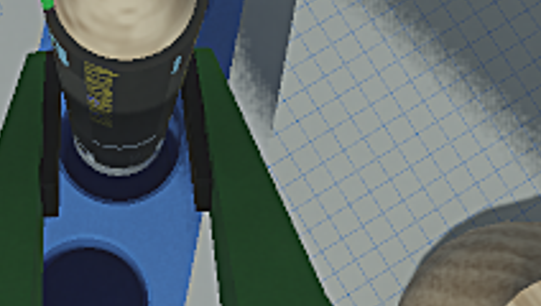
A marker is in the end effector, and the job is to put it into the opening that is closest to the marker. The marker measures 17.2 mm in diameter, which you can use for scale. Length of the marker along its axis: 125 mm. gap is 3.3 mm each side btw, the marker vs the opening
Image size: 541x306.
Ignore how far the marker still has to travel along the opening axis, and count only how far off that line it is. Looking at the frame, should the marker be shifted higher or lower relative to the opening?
Lower
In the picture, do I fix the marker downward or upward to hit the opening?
Fix it downward in the picture.
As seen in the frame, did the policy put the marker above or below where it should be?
Above
